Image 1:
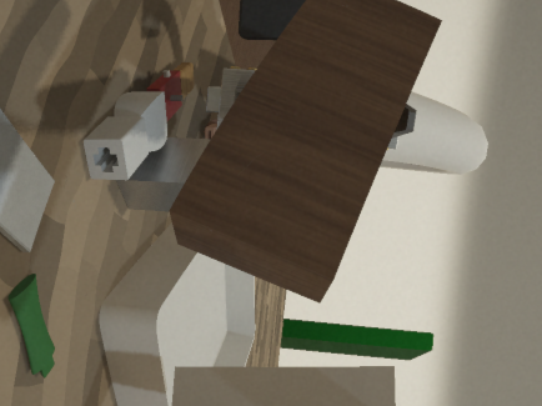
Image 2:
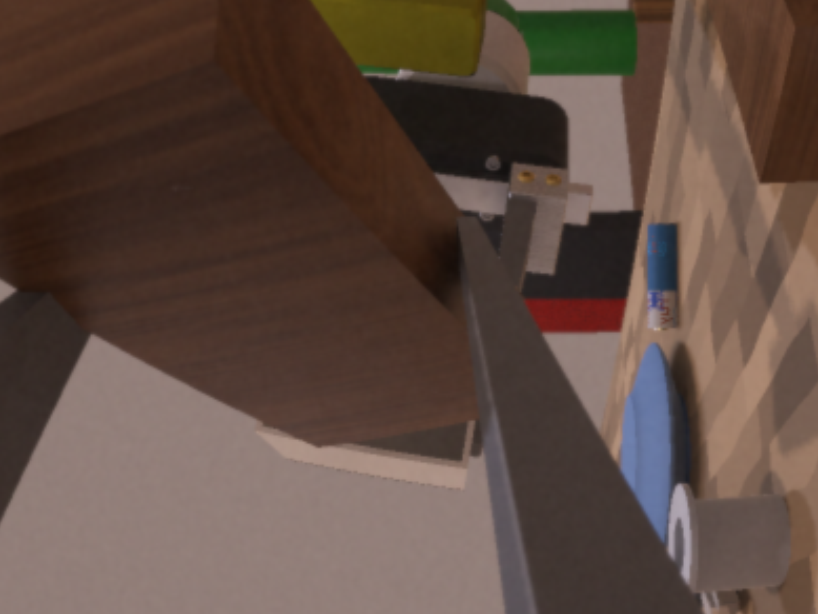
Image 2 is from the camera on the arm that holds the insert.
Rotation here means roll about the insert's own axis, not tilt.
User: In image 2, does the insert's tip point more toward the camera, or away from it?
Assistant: Away
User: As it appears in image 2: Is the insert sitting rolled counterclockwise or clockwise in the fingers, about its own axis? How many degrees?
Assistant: Counterclockwise, 2 degrees
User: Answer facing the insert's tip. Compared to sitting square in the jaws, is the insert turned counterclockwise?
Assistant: No
